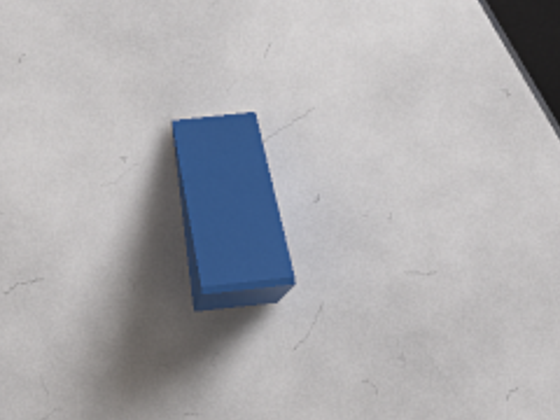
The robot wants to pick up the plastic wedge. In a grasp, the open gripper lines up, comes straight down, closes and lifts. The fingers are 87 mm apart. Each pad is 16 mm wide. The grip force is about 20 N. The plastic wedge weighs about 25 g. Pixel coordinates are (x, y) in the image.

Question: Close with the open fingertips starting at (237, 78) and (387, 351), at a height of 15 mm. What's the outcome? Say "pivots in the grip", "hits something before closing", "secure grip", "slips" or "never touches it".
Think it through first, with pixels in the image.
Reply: Way in: clear.
The fingers overlap it by 6 mm from their tips.
They meet a corner or a slope.
That's too steep for friction to hold.
Answer: slips
